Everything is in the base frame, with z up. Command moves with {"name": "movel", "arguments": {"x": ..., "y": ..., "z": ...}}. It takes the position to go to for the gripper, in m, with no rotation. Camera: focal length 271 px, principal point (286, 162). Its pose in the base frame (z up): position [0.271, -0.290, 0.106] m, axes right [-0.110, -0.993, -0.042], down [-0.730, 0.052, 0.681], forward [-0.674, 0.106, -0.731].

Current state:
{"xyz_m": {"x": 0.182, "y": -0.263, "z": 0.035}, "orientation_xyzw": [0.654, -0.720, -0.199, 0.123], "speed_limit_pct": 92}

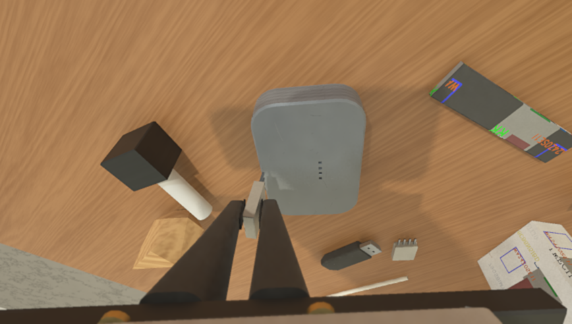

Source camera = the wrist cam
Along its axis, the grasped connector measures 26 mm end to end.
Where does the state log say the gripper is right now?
{"x": 0.182, "y": -0.263, "z": 0.035}
